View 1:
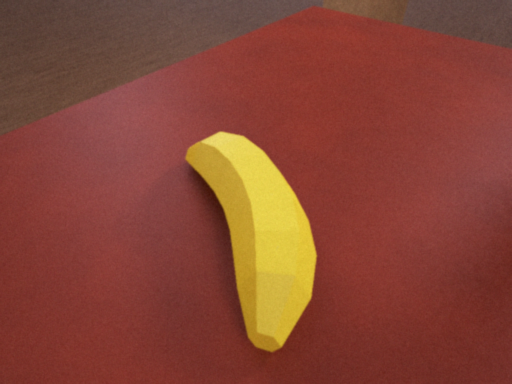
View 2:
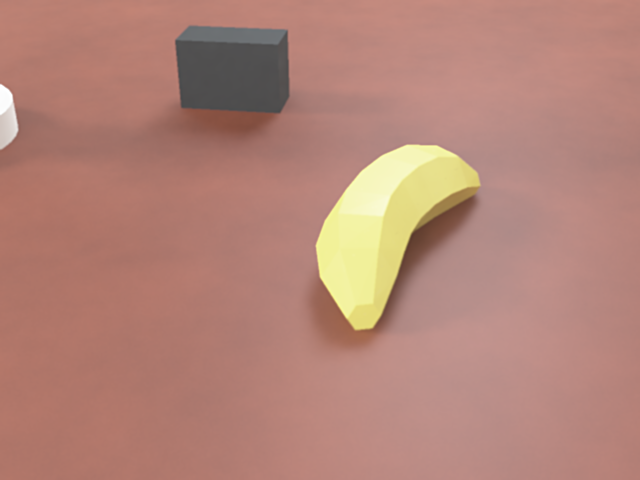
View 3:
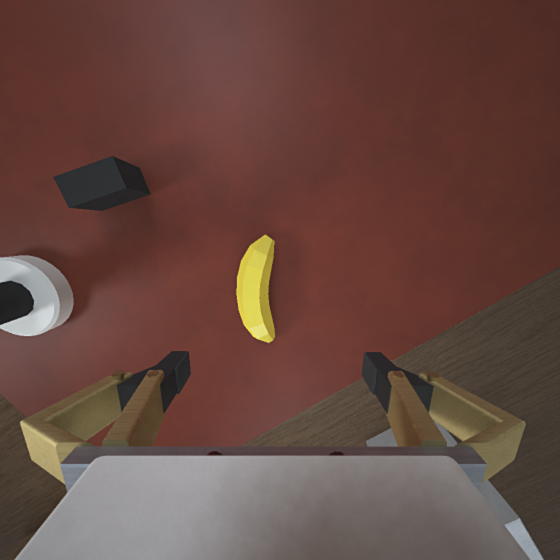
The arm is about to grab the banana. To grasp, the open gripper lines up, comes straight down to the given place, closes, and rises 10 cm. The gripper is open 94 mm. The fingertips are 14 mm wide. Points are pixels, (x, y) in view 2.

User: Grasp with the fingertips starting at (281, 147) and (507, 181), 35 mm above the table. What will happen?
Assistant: The fingers miss it, and close on air.
